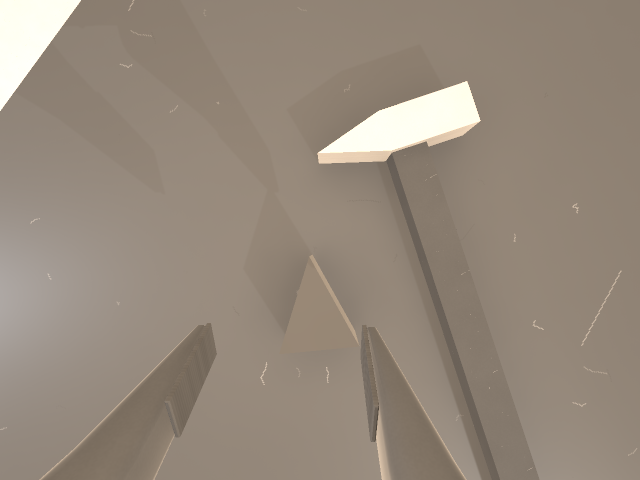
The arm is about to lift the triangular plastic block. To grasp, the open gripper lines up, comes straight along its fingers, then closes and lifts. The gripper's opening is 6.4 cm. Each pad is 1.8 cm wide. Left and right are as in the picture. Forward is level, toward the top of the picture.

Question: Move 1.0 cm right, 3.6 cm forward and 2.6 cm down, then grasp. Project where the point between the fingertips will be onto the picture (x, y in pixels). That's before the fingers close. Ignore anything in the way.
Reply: (312, 254)

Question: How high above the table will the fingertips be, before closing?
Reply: 3.3 cm

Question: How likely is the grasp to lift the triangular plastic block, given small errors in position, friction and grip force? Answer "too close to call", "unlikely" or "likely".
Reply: too close to call

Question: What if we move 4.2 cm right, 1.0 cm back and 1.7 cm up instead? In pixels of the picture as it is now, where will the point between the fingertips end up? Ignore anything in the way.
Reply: (392, 380)

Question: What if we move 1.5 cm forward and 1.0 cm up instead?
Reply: (283, 309)

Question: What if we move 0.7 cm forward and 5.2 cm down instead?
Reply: (298, 301)

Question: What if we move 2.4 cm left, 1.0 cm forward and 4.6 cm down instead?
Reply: (256, 298)

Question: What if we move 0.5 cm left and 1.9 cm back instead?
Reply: (275, 383)

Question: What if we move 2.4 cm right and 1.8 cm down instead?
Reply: (341, 328)

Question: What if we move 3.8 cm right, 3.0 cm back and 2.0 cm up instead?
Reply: (382, 438)

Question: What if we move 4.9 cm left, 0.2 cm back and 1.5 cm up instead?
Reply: (157, 355)
